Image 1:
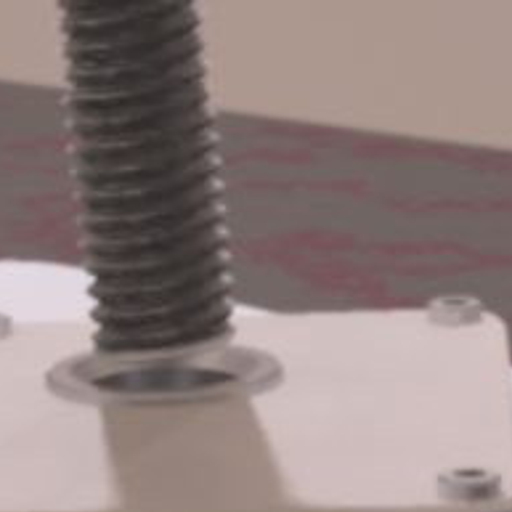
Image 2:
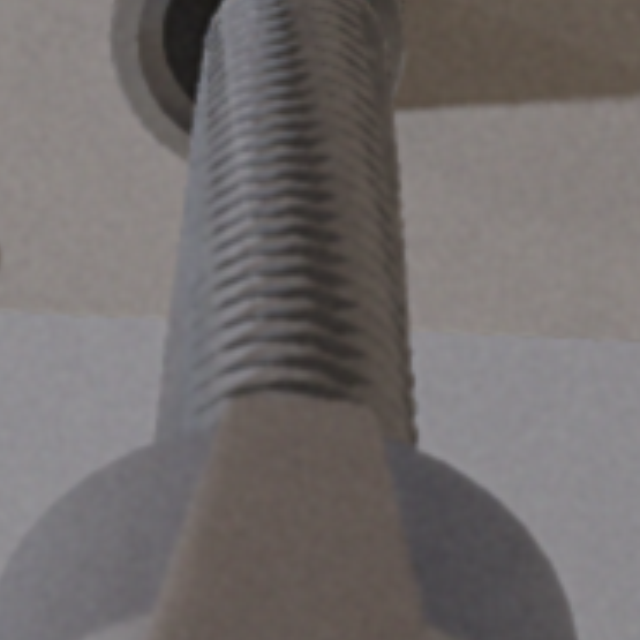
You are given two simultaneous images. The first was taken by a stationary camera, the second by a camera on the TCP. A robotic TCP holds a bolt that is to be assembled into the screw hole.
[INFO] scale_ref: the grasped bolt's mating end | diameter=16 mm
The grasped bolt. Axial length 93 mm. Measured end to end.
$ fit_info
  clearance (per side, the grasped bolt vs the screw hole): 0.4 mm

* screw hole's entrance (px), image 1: [163, 367]
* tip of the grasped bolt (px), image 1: [165, 346]
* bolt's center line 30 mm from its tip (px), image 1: [135, 70]
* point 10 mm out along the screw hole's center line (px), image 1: [162, 277]
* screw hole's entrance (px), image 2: [258, 43]
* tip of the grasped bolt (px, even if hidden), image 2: [296, 51]
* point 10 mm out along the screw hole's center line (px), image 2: [255, 80]
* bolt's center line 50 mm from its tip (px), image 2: [288, 374]
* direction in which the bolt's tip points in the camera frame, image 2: [0.01, -0.35, 0.94]
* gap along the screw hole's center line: 3 mm
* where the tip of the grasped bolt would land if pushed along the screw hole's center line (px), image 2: [296, 40]
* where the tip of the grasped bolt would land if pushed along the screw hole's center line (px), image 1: [165, 374]
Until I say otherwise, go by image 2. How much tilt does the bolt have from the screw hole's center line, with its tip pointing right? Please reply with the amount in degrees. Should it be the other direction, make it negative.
0
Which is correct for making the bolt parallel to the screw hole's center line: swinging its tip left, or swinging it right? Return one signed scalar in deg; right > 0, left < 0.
0
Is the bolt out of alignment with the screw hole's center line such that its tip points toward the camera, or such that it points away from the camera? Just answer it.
toward
